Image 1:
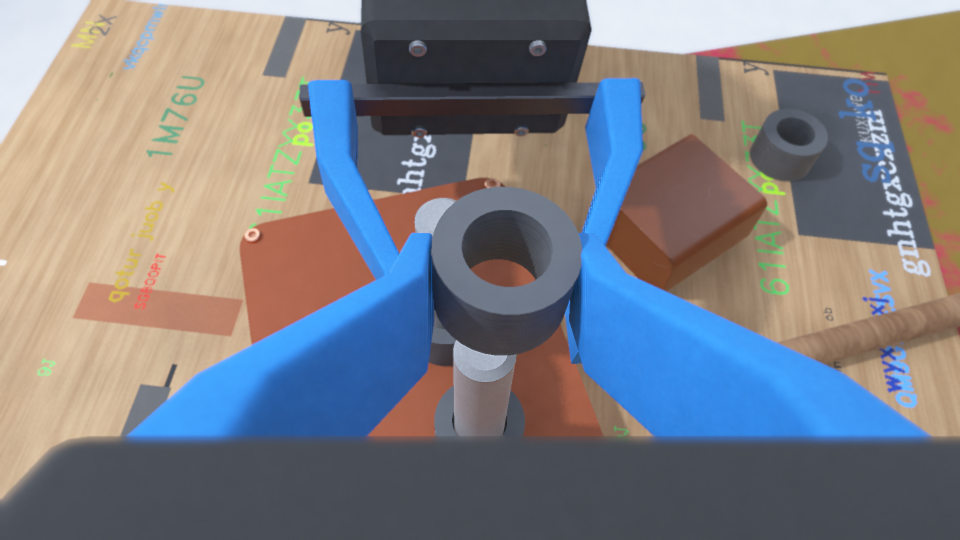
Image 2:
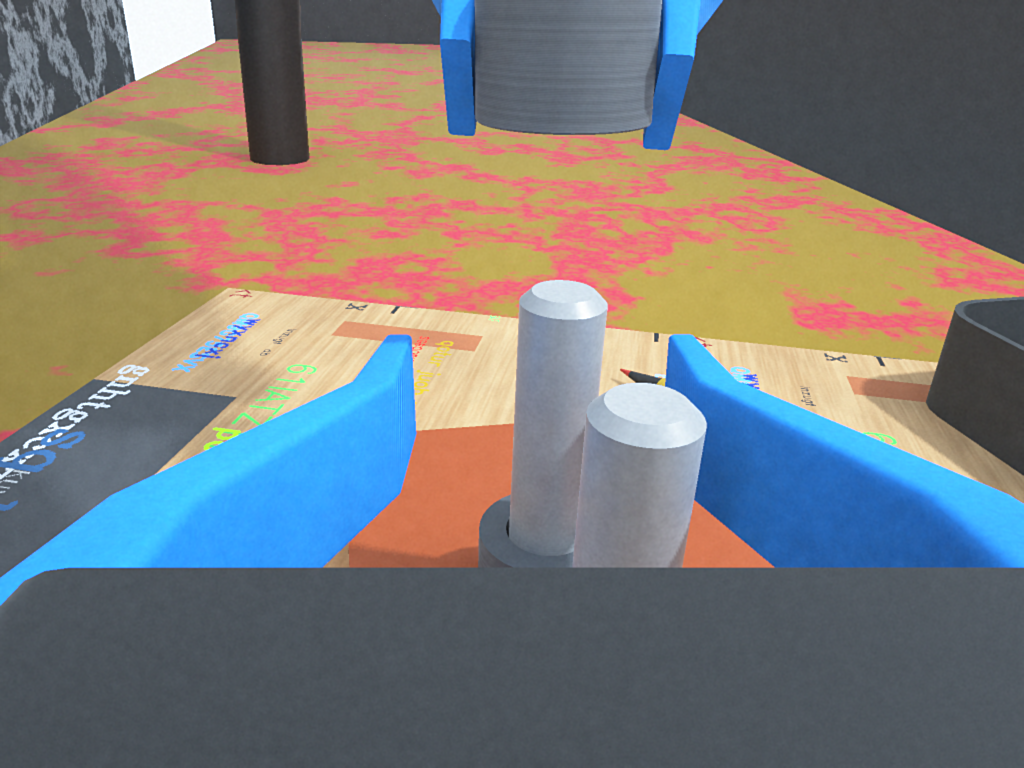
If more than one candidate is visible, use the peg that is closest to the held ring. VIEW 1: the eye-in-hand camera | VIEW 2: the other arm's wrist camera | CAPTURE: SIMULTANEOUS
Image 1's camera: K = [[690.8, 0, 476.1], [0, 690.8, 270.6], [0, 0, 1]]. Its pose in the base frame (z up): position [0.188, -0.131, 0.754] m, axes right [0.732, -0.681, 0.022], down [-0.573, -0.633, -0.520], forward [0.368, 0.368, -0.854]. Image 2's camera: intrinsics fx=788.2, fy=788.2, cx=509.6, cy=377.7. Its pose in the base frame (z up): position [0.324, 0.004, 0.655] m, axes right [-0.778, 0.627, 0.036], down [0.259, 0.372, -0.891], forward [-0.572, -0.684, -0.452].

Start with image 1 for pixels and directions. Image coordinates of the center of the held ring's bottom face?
(499, 294)
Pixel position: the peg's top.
(485, 348)
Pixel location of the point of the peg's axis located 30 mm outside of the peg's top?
(490, 283)
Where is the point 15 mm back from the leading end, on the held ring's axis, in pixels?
(506, 254)
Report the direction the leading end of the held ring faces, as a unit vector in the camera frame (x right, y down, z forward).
[-0.05, 0.51, 0.86]
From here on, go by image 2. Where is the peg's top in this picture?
(564, 291)
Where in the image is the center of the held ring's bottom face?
(563, 121)
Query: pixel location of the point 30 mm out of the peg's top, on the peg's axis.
(577, 102)
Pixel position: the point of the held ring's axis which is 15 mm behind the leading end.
(567, 12)
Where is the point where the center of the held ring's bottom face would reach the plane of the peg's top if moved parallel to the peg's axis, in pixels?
(552, 288)
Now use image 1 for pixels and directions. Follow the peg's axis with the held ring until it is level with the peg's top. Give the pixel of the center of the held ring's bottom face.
(493, 351)
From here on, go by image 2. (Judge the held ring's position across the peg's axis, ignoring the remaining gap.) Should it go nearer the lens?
Yes
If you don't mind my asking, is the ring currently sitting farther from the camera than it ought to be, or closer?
farther
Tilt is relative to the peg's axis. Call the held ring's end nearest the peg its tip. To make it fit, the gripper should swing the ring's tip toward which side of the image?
Left
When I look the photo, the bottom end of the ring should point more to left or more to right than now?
left
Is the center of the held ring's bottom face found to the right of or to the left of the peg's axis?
left
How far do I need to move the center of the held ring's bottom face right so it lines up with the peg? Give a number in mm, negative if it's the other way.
2.0
